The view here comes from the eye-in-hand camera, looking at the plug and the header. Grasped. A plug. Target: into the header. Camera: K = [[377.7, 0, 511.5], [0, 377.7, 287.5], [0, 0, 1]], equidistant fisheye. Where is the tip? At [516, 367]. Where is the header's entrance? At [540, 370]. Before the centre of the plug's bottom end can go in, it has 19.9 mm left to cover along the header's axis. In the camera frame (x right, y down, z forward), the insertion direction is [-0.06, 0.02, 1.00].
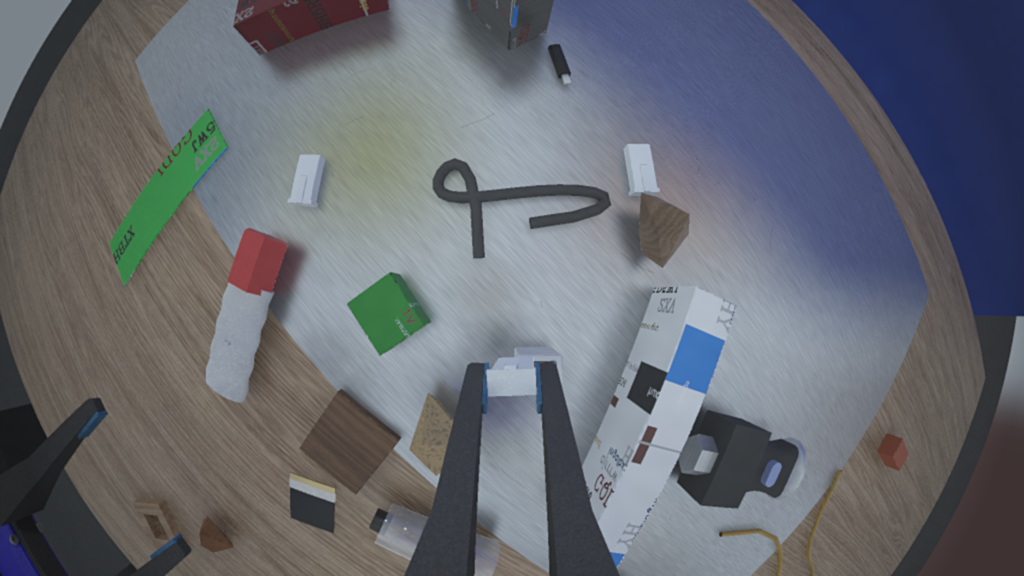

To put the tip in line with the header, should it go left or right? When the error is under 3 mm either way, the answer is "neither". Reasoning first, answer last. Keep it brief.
Tip at [516, 367], header at [540, 370]
Gap along the axis ≈ 19.9 mm
Pushed straight in, it lands at [512, 358]
Its miss has a component of 28.1 px left
Scale that way ≈ 2.37 px/mm
Offset = 28.1 / 2.37 = 11.9 mm
Answer: right

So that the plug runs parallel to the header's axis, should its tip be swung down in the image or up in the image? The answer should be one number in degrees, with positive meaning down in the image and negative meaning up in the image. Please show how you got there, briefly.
Tip at [516, 367]
20 mm back along its center line: [512, 378]
If it were straight, that would be at [520, 379]
The difference has a component of 0.9 px up in the image
At about 3.08 px/mm, that's 0.9 / 3.08 = 0.3 mm
Its rear end leans asin(0.3 / 20) = 1° that way, so its tip points down in the image
Answer: -1

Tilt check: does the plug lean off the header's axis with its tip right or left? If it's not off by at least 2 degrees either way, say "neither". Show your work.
Tip at [516, 367]
20 mm back along its center line: [512, 378]
If it were straight, that would be at [520, 379]
The difference has a component of 7.6 px left
At about 3.18 px/mm, that's 7.6 / 3.18 = 2.4 mm
Its rear end leans asin(2.4 / 20) = 7° that way, so its tip points right
Answer: right

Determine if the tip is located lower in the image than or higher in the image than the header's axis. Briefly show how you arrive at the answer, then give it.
Tip at [516, 367], header at [540, 370]
Gap along the axis ≈ 19.9 mm
Pushed straight in, it lands at [512, 358]
Its miss has a component of 12.9 px up in the image
Scale that way ≈ 2.33 px/mm
Offset = 12.9 / 2.33 = 5.5 mm
Answer: higher

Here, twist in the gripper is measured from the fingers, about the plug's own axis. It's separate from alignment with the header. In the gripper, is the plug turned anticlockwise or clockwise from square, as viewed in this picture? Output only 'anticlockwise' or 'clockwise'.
anticlockwise

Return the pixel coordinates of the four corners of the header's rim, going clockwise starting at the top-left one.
[524, 361], [556, 360], [556, 379], [524, 380]
